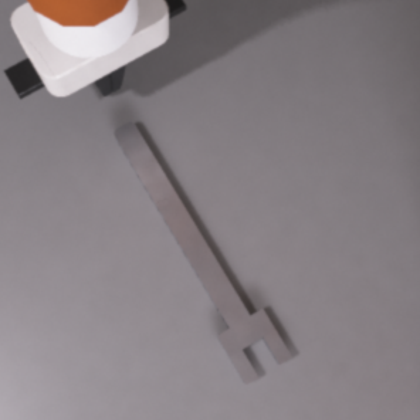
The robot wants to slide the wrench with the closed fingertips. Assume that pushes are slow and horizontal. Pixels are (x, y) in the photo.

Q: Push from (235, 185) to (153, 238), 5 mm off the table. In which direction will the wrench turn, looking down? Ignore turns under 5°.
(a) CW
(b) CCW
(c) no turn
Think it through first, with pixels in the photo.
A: In the photo, it goes mostly left.
The center of mass is at (200, 257).
The push's line passes above the center of mass.
Pushing left, above the center of mass, turns it counterclockwise.
Answer: b
